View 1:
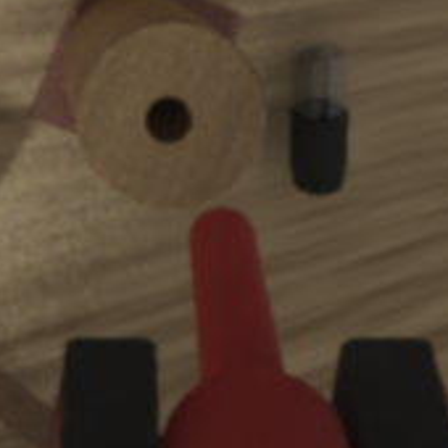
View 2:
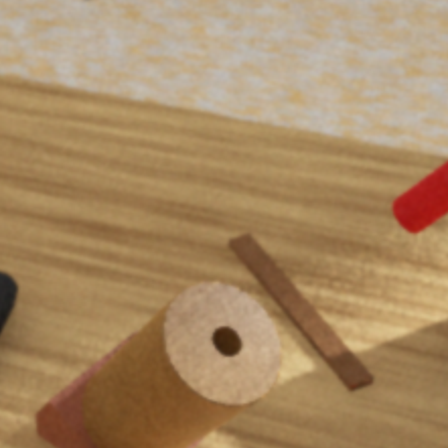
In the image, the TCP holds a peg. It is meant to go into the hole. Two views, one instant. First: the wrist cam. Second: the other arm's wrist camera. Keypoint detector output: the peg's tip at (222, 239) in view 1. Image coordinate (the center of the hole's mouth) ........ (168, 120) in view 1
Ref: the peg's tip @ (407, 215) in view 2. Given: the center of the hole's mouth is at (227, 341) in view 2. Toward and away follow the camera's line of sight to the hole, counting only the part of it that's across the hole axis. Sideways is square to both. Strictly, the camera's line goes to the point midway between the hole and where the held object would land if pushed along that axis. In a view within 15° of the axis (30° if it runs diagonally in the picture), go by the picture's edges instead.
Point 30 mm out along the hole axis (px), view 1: (197, 162)
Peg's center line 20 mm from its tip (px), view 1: (236, 336)
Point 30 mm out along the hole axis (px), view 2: (292, 288)
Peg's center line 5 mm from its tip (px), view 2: (427, 201)
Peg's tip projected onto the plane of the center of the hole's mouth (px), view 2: (237, 347)
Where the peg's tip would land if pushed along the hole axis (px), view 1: (151, 120)
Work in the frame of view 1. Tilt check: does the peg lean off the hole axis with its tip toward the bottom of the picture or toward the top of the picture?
Up
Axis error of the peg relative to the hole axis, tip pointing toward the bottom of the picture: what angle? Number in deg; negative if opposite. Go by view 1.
-9
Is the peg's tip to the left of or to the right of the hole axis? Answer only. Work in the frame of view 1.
Left
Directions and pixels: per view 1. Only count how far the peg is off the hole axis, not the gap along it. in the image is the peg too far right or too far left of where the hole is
too far left
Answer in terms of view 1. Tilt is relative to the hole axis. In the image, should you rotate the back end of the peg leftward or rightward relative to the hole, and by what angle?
Rightward, 7°
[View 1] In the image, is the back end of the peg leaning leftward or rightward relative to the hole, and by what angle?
Leftward, 7°
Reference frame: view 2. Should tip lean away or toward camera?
away
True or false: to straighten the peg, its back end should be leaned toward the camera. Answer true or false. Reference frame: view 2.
true
